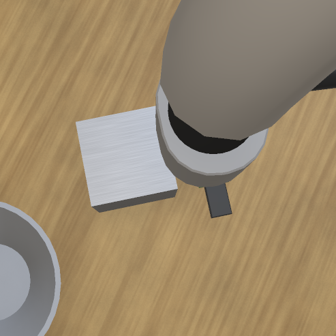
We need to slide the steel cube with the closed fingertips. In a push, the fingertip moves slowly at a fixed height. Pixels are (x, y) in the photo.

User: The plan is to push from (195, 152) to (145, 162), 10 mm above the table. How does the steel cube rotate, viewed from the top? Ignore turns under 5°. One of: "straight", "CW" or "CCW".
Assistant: straight

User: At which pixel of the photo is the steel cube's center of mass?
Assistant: (128, 161)
